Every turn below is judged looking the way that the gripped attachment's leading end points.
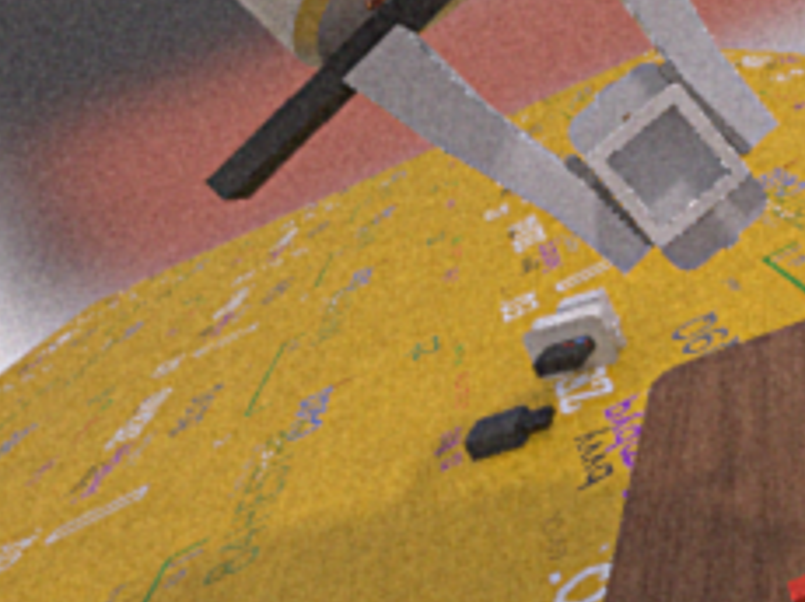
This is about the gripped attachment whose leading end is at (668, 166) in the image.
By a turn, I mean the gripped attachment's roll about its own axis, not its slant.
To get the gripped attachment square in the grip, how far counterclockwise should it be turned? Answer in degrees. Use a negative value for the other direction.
-5
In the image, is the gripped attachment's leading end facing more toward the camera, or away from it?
toward
